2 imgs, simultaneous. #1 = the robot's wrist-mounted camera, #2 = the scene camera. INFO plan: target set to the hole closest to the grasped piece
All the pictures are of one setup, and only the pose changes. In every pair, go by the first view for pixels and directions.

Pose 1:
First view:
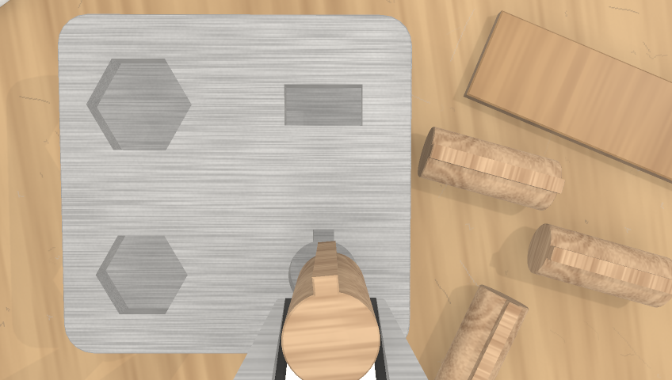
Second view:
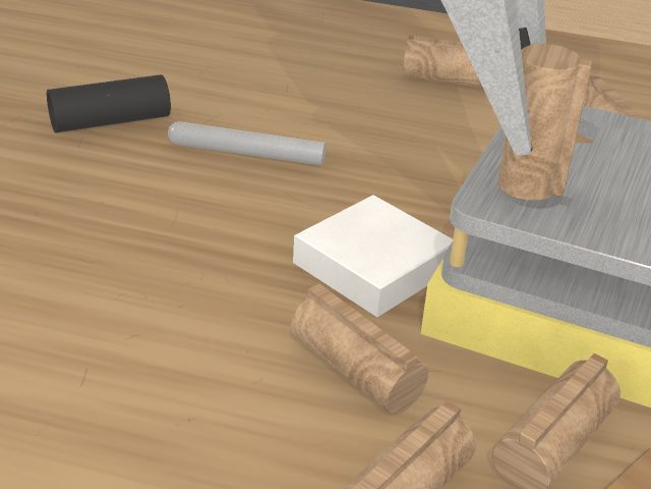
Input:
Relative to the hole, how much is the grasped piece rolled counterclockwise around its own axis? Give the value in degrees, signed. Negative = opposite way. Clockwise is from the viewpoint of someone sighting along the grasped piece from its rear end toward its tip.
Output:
5.2
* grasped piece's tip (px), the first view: (330, 285)
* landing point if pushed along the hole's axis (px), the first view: (330, 283)

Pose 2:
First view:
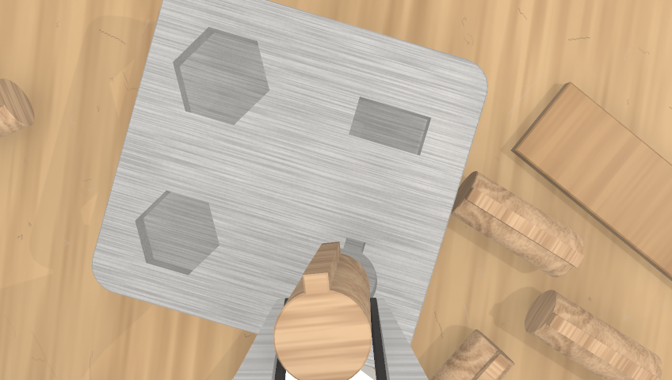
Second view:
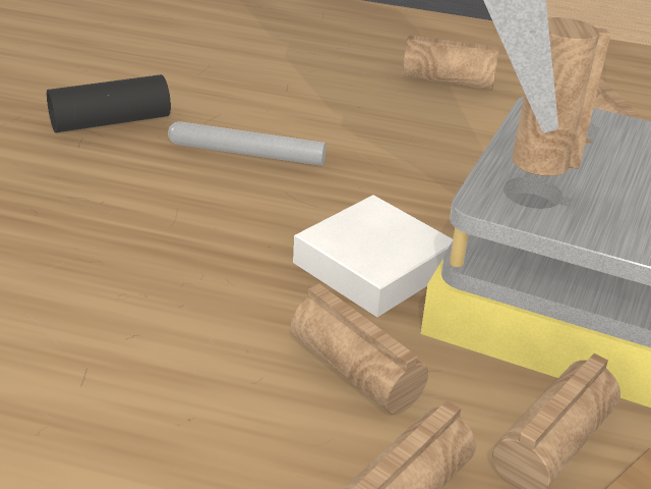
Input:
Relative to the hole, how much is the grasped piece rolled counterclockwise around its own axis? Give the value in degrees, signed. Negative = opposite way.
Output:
22.7
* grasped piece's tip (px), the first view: (335, 286)
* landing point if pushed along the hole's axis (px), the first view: (336, 278)
